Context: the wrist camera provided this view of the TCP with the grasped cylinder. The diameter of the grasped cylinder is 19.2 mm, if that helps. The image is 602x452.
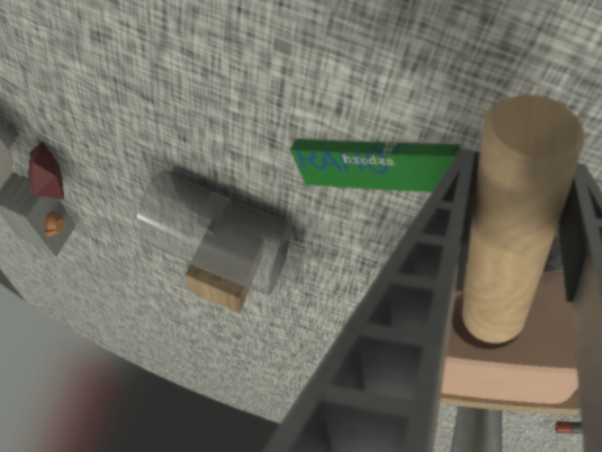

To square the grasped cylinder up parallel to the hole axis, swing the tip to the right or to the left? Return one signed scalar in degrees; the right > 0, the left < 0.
-1

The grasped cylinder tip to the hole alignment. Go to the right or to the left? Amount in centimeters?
left, 0.21 cm

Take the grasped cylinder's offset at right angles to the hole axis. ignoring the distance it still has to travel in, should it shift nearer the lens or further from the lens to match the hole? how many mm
further from the lens, 4.7 mm

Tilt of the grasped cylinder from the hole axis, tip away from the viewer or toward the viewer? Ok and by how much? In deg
away, 1°
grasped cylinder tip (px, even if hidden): (493,316)
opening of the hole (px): (487,315)
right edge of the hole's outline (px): (523,323)
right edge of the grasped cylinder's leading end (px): (520,321)
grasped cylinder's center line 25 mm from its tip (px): (502,277)
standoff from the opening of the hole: 0.96 cm
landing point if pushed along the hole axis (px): (490,328)
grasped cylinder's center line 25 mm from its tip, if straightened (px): (503,276)
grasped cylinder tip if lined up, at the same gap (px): (490,301)
